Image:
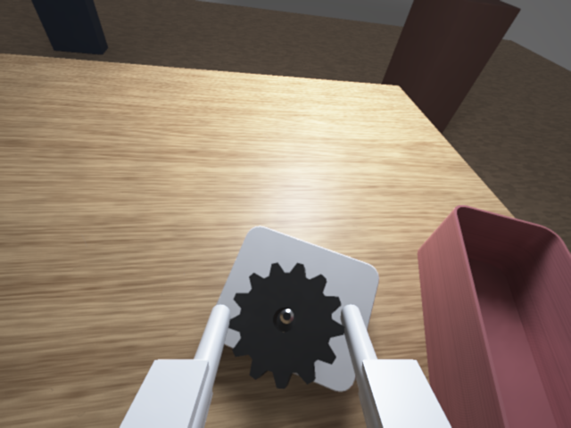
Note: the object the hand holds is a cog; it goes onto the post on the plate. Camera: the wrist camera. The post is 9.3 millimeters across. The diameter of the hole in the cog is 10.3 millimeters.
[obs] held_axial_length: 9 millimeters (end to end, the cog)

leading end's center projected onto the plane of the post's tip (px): [286, 319]
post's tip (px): [286, 316]

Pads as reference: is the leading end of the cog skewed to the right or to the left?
right
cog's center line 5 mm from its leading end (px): [285, 320]

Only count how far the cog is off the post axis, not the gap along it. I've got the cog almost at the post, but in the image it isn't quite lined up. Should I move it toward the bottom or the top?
top

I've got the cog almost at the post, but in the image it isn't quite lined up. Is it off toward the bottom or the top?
bottom
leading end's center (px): [287, 320]
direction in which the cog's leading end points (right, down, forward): [0.17, 0.41, 0.90]
